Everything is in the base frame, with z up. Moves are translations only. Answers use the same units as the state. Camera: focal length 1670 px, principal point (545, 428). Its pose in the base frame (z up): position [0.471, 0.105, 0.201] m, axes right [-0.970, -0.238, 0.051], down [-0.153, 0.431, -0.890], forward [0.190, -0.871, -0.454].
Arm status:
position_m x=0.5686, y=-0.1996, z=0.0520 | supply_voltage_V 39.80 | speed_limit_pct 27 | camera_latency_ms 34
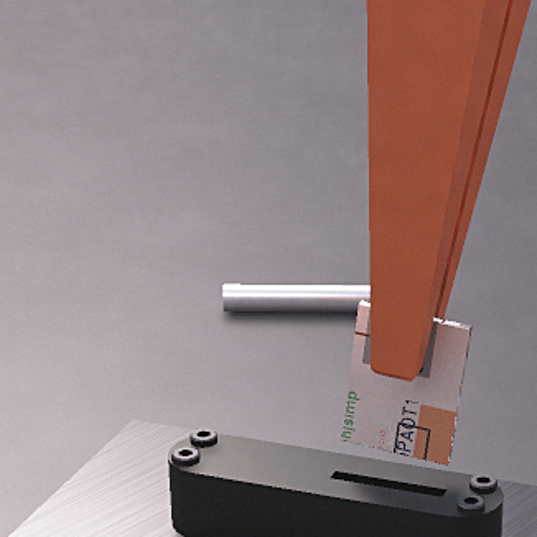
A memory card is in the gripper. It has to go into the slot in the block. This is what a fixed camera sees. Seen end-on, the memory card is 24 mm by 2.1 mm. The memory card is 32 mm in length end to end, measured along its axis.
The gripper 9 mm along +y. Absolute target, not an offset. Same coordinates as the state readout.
x=0.5686, y=-0.1906, z=0.0520
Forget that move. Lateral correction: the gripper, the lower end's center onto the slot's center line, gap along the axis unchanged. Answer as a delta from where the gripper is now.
x=-0.0001, y=0.0048, z=0.0000
